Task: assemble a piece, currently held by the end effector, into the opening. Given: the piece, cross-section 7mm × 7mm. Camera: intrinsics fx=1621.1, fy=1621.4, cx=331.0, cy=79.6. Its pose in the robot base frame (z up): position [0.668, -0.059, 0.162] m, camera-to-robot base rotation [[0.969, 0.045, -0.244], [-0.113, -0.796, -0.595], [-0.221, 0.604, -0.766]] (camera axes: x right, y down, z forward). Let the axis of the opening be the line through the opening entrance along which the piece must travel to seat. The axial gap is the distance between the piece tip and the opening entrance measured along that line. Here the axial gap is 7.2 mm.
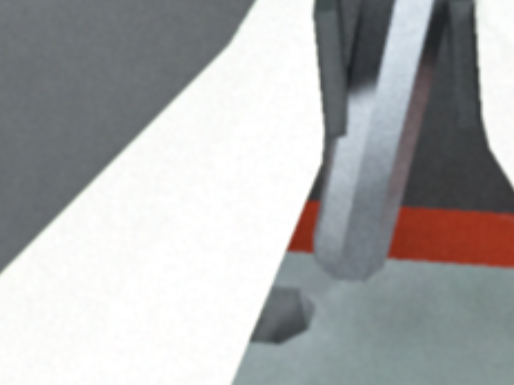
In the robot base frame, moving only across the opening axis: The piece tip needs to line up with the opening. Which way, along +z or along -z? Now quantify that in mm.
+z, 2 mm
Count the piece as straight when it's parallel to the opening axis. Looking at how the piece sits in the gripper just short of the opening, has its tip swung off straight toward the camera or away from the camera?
Its tip has swung 11° away from the camera.
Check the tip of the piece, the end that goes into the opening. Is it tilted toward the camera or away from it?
Away from it
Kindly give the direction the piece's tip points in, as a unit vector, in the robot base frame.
[-0.27, -0.96, -0.10]
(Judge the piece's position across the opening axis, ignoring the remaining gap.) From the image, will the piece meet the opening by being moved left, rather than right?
Yes
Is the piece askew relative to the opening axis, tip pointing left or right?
Left
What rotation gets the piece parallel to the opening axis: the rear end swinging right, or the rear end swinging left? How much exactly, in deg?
Left, 13°
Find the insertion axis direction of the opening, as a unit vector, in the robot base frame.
[0.00, -1.00, 0.00]
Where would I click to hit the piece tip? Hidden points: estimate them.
(348, 255)
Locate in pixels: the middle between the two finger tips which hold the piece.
(394, 21)
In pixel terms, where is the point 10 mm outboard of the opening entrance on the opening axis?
(260, 241)
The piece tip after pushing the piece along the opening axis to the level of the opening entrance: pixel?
(355, 307)
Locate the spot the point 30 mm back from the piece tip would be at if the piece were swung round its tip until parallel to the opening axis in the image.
(311, 3)
